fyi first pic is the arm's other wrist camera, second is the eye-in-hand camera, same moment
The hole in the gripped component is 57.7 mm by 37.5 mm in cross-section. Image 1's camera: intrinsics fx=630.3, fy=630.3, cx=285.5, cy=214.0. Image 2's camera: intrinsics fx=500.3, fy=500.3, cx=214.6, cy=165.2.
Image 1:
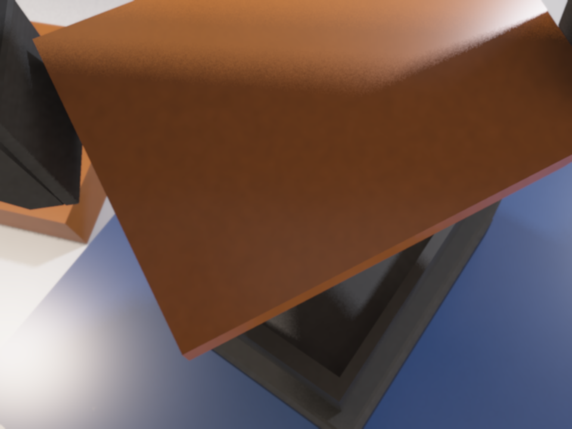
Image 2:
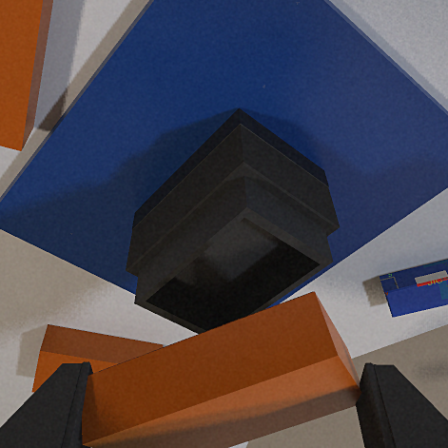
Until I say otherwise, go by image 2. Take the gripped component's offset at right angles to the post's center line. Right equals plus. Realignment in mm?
2.3 mm
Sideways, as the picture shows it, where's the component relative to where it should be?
Too far left
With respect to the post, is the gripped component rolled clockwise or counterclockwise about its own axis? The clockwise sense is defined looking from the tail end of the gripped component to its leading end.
clockwise
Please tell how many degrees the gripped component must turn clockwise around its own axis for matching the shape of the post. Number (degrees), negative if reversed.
-27.0
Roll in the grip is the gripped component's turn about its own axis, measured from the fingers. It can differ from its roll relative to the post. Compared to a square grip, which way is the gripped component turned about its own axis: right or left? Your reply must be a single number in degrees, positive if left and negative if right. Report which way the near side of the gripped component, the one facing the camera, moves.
21.2
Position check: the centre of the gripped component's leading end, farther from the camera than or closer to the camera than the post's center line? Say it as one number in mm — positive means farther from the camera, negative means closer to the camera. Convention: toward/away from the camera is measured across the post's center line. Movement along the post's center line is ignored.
-2.3
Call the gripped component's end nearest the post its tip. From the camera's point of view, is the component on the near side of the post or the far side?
The near side.
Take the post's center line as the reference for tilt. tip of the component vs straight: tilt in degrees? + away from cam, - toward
-9.9°
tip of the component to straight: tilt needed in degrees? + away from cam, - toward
+9.9°
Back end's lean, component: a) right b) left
a
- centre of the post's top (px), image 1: (342, 219)
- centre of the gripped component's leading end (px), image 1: (319, 132)
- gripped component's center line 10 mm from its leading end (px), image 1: (330, 103)
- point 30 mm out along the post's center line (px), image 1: (337, 137)
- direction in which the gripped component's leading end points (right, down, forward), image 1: [-0.10, 0.26, 0.96]
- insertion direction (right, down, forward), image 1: [0.11, 0.40, 0.91]
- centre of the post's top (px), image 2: (229, 283)
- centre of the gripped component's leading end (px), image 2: (224, 360)
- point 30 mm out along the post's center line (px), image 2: (233, 371)
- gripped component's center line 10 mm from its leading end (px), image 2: (232, 398)
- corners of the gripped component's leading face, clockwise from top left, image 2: (81, 377), (314, 290), (347, 347), (157, 413)
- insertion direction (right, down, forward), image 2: [-0.01, -0.61, 0.79]
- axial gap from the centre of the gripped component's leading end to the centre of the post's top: 28.2 mm
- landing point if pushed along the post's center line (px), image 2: (222, 279)
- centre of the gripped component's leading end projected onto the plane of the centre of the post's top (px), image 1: (328, 210)
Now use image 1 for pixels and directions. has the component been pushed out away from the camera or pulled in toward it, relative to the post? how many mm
pushed out away from the camera, 2.1 mm
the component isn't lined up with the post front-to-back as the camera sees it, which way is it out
back, away from the camera
